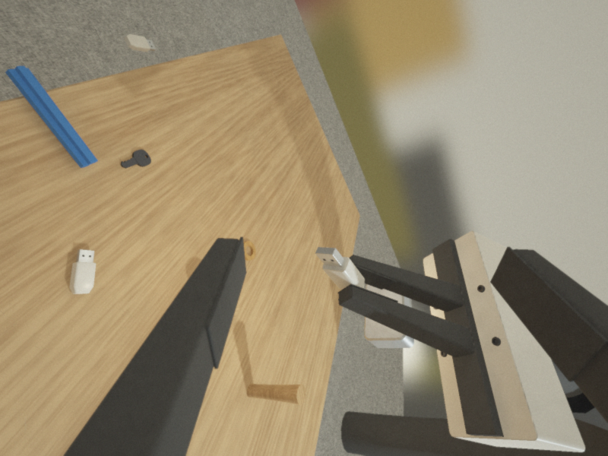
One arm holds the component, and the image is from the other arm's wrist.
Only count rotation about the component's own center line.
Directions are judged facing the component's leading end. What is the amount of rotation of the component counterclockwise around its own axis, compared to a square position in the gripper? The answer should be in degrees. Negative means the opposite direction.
-17.5

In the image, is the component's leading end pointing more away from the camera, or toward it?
Toward
